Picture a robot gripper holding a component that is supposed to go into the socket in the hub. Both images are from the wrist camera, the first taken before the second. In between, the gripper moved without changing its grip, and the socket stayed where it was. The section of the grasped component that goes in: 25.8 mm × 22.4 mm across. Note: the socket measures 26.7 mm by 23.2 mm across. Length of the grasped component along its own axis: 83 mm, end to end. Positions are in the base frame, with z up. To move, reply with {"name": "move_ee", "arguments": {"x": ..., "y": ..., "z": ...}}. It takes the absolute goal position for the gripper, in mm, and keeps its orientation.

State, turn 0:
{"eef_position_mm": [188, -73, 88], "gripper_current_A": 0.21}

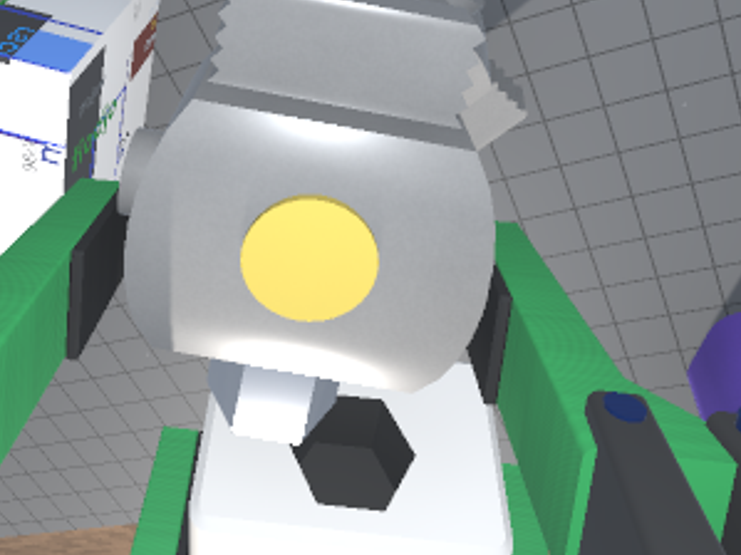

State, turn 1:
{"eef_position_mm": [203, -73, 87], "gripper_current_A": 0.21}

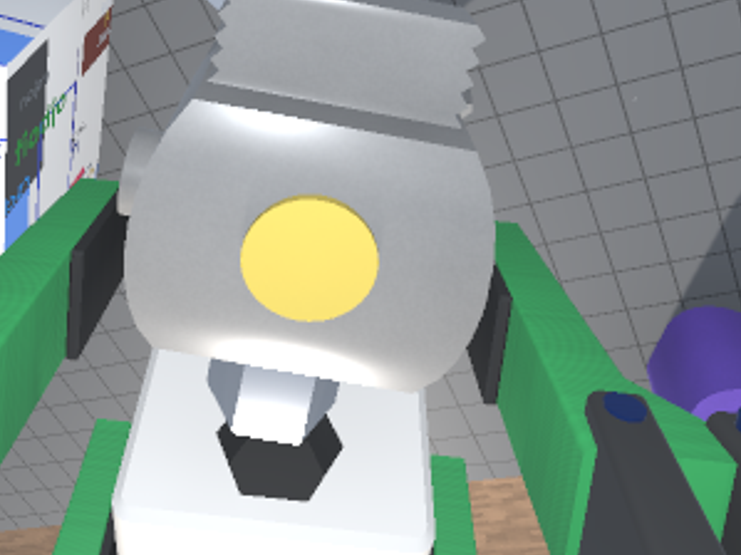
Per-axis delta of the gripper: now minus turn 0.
[15, 0, -1]
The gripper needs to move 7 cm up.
{"name": "move_ee", "arguments": {"x": 203, "y": -73, "z": 157}}
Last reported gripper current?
0.21 A
